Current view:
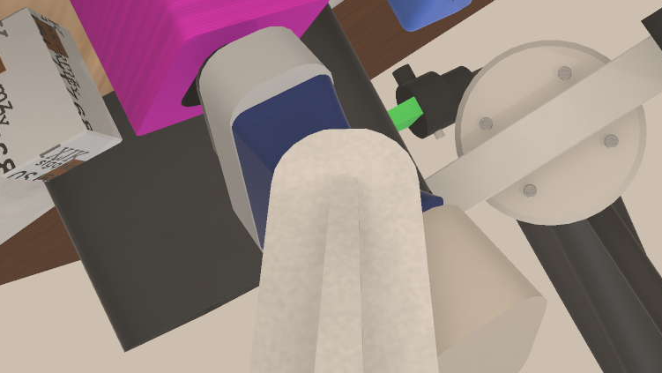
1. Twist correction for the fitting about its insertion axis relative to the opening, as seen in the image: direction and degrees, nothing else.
clockwise 14°
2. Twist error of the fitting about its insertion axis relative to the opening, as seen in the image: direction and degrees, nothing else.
counterclockwise 14°
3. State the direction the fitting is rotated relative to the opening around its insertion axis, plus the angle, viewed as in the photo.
counterclockwise, 14°
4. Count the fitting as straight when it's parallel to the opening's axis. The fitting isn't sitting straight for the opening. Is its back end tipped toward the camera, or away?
Toward
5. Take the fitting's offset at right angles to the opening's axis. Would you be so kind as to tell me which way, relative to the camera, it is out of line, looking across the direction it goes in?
Toward the camera
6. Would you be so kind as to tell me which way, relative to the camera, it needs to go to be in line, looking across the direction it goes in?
Away from the camera
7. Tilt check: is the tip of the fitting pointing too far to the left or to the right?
left
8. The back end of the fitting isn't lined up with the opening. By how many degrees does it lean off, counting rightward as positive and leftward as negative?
+8°
